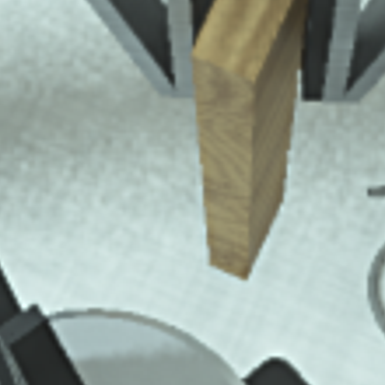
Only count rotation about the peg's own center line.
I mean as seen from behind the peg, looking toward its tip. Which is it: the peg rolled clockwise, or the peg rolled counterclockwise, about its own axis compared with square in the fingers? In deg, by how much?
Clockwise, 22°
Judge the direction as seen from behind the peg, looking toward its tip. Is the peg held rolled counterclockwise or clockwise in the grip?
Clockwise
